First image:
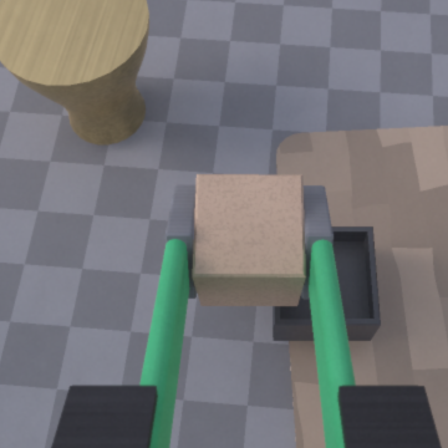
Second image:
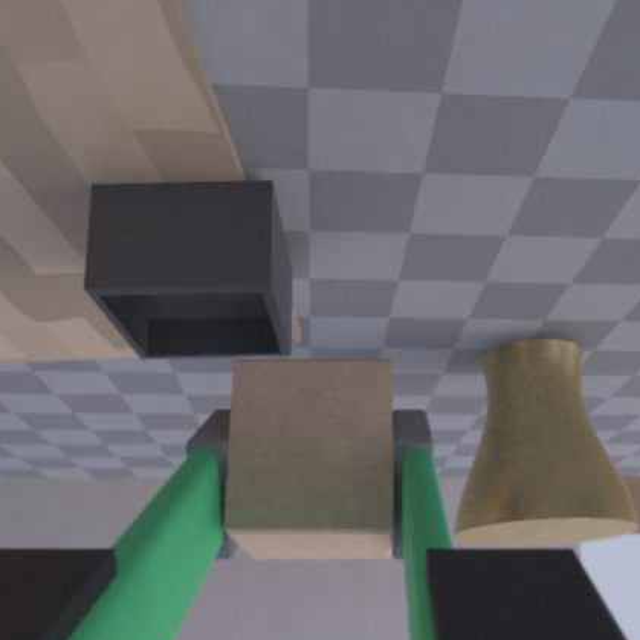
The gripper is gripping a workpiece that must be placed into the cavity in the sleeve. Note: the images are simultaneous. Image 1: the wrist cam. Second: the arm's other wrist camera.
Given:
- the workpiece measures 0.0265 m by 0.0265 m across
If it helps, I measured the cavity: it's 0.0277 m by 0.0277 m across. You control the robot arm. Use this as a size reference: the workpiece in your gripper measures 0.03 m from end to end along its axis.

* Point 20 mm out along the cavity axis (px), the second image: (194, 429)
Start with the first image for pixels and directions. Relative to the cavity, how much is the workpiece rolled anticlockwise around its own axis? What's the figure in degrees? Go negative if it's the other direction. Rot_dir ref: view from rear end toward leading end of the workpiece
0
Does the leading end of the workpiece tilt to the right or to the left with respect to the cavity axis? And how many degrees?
Left, 2 deg
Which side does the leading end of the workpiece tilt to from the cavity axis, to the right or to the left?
Left
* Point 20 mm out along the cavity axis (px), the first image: (331, 250)
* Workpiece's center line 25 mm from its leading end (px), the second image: (315, 521)
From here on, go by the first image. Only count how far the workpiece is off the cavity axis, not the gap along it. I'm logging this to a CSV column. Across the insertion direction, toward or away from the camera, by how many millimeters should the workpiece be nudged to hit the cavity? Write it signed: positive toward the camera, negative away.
-2.8
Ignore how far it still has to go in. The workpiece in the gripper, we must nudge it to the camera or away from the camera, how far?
Away from the camera, 2.8 mm.
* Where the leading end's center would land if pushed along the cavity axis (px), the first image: (250, 275)
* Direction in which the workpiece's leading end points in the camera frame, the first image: [-0.02, 0.37, 0.93]
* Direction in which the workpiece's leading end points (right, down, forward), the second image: [0.00, -0.96, 0.28]
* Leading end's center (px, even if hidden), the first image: (249, 261)
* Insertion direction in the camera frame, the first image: [0.01, 0.40, 0.92]
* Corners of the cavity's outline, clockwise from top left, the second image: (98, 295), (261, 292), (281, 353), (146, 356)
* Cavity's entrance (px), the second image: (198, 327)
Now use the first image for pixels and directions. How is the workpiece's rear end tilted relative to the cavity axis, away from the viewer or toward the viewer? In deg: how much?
Toward, 2 deg
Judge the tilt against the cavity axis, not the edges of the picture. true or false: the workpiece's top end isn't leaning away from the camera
true
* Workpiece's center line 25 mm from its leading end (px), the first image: (249, 230)
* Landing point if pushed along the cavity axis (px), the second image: (318, 324)
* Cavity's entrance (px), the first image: (325, 274)
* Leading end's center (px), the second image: (319, 387)
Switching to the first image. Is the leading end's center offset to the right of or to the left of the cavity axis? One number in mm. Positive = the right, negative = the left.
-22.4
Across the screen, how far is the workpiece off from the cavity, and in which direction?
22.4 mm to the left
